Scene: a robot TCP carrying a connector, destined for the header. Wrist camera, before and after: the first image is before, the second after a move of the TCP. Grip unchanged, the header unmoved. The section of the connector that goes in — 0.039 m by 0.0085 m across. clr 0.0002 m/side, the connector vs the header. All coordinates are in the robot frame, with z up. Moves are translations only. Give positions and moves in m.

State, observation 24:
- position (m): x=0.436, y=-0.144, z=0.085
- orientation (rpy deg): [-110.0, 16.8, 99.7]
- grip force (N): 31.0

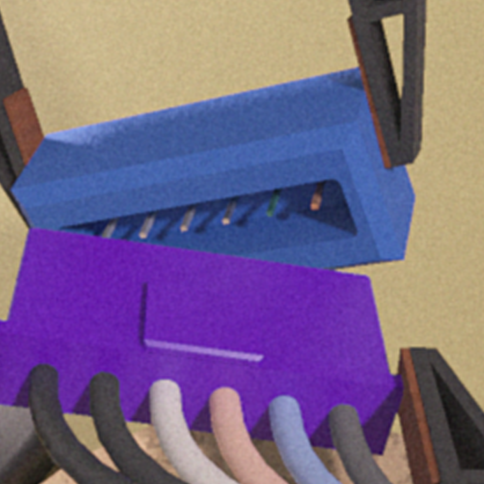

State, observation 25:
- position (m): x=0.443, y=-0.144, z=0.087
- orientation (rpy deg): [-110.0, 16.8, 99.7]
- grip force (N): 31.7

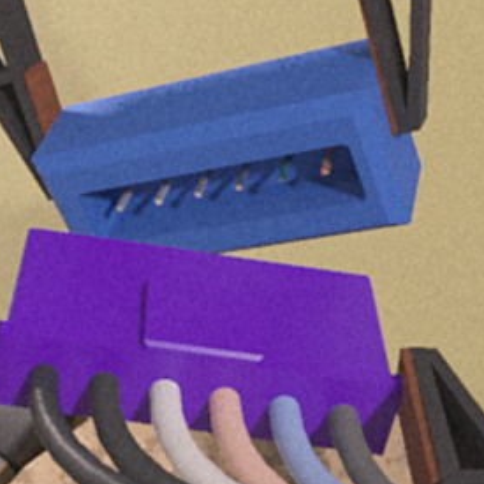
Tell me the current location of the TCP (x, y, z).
x=0.443, y=-0.144, z=0.087
